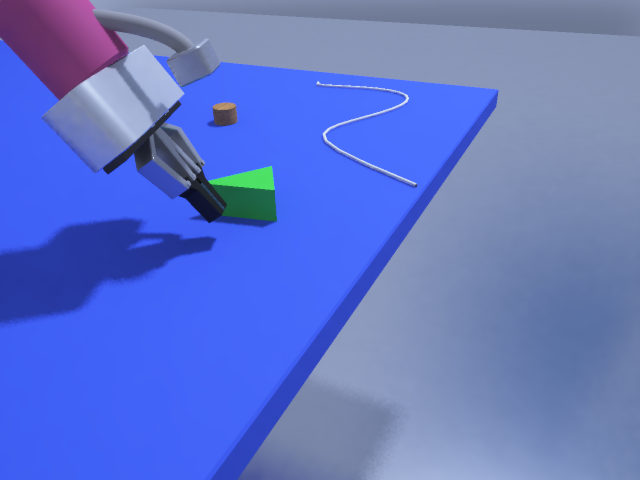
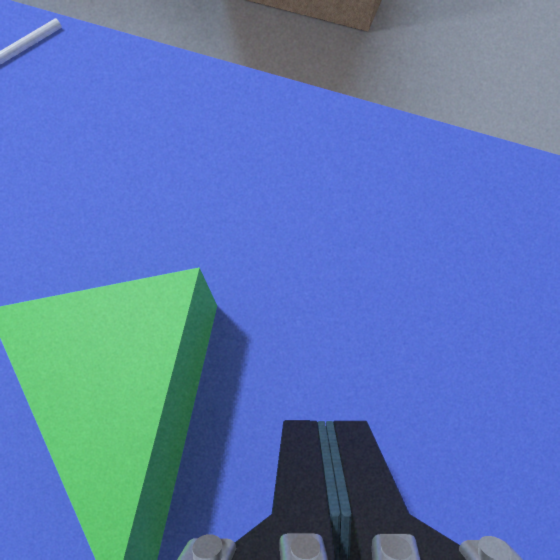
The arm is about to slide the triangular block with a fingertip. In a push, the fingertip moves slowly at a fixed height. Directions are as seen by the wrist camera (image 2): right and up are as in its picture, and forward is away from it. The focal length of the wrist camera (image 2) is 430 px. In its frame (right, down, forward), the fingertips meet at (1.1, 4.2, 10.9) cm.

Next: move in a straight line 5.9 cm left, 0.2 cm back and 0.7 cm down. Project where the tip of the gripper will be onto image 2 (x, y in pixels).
(88, 479)

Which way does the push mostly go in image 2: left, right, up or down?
left

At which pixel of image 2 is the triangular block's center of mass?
(123, 384)

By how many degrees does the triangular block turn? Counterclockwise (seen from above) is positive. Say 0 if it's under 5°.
-41
